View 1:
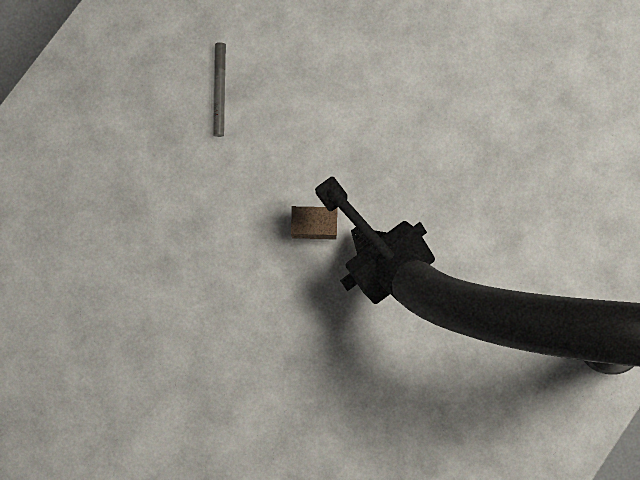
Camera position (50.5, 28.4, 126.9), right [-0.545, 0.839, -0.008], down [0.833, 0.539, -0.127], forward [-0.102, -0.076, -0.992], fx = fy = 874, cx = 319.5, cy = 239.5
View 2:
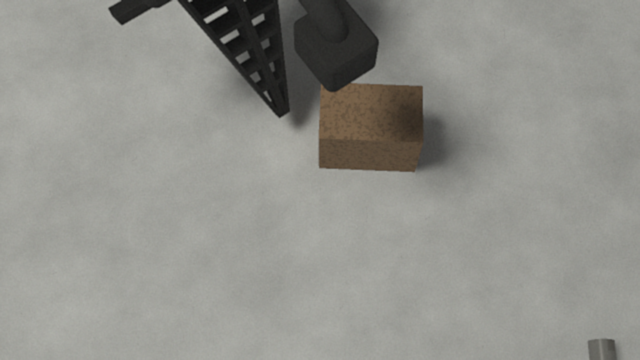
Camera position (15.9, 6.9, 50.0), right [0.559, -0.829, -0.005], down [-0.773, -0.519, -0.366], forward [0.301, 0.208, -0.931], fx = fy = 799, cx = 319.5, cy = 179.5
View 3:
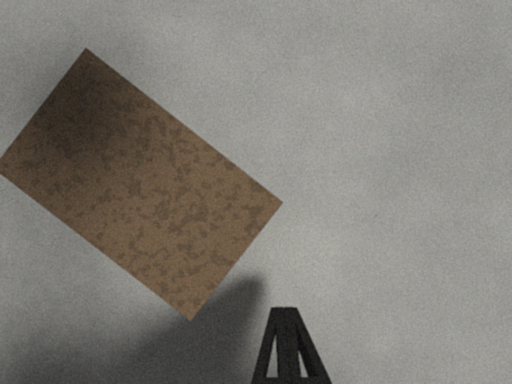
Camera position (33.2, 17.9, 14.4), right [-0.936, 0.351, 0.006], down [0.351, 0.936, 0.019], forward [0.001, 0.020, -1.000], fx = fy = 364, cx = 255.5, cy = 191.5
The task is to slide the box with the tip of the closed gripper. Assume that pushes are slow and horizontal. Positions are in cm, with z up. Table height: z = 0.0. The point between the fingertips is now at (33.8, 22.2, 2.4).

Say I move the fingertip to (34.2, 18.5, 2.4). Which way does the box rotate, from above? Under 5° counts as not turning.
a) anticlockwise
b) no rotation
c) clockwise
a
